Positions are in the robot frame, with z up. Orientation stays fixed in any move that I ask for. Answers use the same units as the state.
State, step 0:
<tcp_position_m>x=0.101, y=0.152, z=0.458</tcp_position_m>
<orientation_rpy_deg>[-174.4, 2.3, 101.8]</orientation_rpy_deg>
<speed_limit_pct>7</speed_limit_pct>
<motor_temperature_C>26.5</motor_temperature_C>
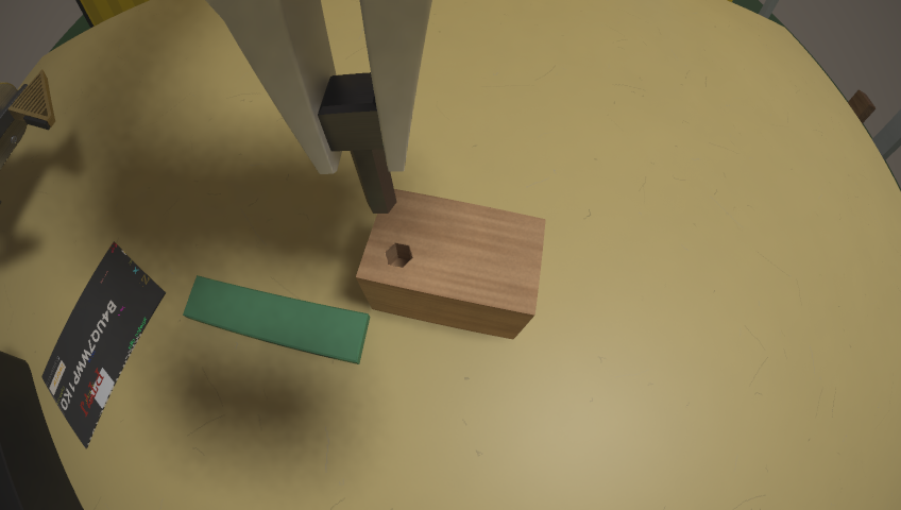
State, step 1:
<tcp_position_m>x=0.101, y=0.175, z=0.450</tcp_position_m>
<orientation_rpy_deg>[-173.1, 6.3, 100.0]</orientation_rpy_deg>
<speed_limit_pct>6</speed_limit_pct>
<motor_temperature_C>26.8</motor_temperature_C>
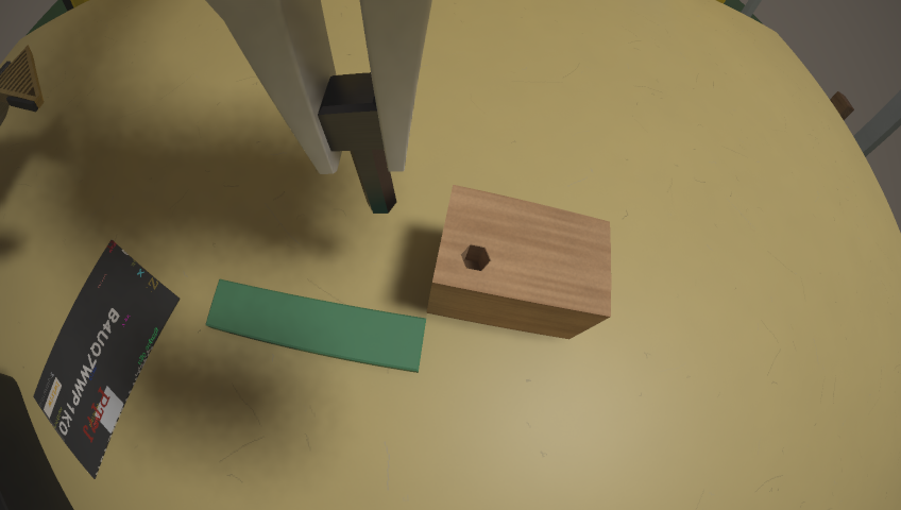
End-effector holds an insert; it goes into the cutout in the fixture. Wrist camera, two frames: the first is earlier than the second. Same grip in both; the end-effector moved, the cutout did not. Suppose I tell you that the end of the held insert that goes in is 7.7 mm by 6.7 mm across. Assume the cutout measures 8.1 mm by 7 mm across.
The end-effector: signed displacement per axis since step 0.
x=0.000, y=0.023, z=-0.008

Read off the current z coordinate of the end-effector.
0.450

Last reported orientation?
[-173.1, 6.3, 100.0]
